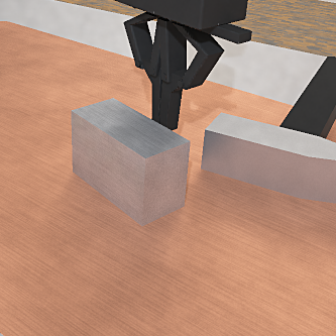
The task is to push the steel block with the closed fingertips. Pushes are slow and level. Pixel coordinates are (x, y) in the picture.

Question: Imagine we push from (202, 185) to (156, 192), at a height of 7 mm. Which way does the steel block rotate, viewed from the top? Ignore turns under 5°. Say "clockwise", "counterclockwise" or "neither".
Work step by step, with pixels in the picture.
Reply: In the picture, it goes mostly left.
The center of mass is at (126, 157). Projected to the push's height, it's at (126, 178).
The push's line passes below the center of mass.
Pushing left, below the center of mass, turns it clockwise.
Answer: clockwise
